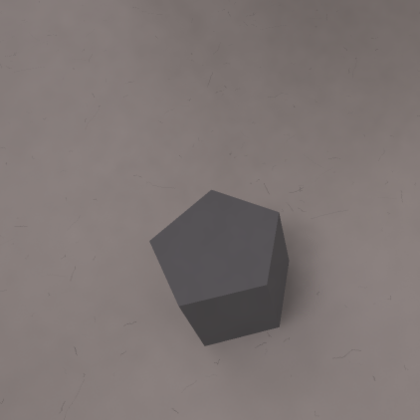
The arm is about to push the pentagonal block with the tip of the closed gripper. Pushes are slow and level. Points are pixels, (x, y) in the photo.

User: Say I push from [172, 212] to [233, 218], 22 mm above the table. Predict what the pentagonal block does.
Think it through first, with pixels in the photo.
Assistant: In the photo, it goes mostly right.
The center of mass is at [227, 268].
The push's line passes above the center of mass.
Pushing right, above the center of mass, turns it clockwise.
Answer: It slides, and turns clockwise by about 15° (seen from above).
